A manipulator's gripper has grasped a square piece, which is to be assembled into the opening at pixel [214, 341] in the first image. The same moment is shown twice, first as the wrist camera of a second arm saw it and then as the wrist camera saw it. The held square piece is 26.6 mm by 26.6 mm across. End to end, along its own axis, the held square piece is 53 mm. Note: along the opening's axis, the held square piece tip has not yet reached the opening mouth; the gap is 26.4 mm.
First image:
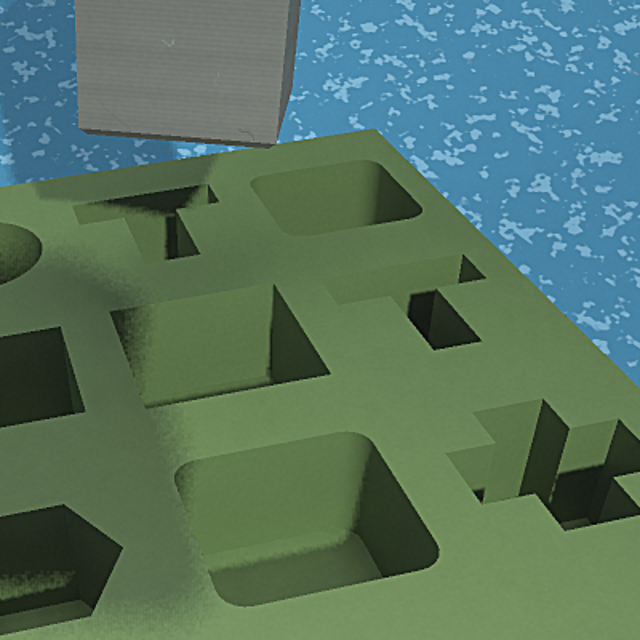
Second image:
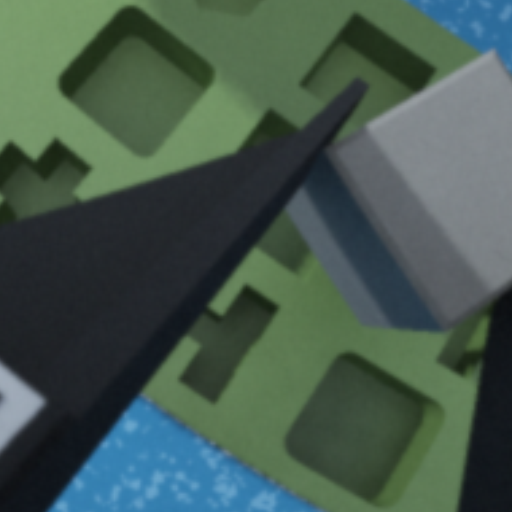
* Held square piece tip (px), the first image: [191, 114]
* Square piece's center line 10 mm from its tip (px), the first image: [194, 37]
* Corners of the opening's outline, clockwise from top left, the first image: [109, 311], [273, 282], [331, 374], [145, 409]
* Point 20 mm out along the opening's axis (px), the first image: [211, 213]
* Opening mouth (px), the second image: [286, 192]
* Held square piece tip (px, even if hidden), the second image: [380, 224]
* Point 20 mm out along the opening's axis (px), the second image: [299, 168]
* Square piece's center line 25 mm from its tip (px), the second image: [415, 210]
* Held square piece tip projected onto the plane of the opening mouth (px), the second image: [352, 250]
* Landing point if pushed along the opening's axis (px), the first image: [197, 281]
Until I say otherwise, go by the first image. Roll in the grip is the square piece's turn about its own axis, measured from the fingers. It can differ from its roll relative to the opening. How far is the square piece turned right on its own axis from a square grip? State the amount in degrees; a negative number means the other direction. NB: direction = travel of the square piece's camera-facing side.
-23
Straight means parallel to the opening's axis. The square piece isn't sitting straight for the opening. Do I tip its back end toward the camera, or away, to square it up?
Toward
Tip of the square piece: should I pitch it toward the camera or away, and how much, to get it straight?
Away, 5°
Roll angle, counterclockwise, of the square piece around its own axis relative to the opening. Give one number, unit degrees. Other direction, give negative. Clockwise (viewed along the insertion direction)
-23
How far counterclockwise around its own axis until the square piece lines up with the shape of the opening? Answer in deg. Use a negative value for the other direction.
23
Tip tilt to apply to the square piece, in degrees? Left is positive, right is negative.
-5°
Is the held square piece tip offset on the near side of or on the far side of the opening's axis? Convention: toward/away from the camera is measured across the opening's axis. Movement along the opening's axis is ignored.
Far side
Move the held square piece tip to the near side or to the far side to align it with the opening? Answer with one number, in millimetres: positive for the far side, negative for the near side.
-18
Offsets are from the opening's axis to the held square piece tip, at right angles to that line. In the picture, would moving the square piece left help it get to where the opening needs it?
No
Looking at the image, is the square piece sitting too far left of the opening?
Yes
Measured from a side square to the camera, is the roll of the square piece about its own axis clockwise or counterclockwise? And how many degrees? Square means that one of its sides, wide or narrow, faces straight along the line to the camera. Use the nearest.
8 degrees clockwise
